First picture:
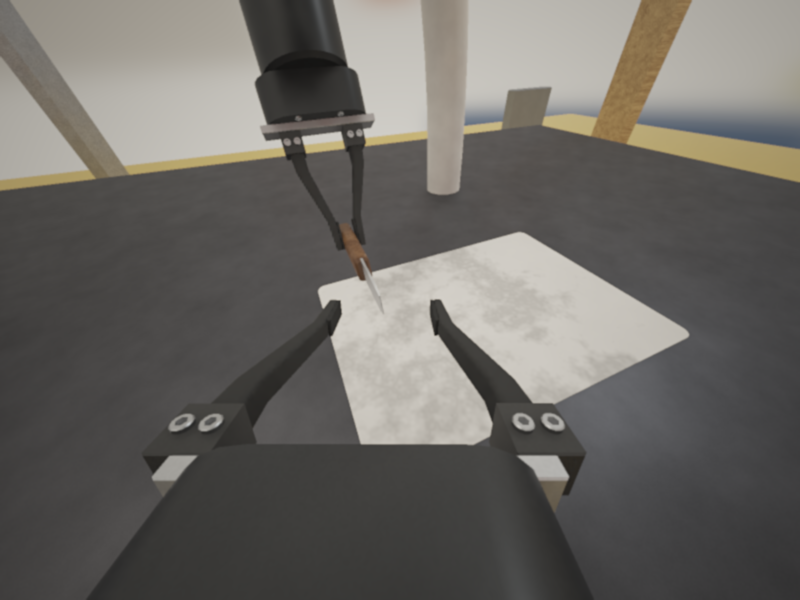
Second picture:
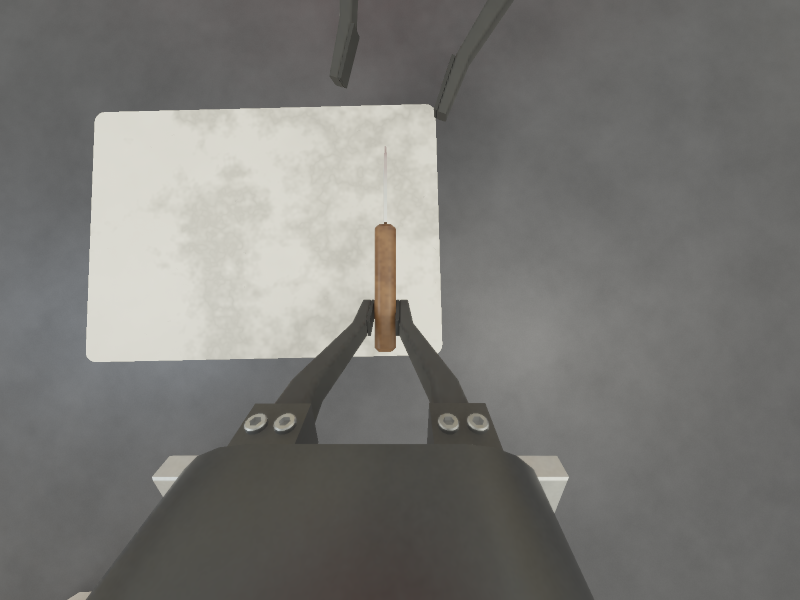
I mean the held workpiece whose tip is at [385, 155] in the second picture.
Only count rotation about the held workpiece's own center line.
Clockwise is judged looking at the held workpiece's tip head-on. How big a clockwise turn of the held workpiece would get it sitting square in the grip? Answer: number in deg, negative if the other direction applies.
4.6

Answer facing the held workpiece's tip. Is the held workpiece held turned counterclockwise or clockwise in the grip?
counterclockwise
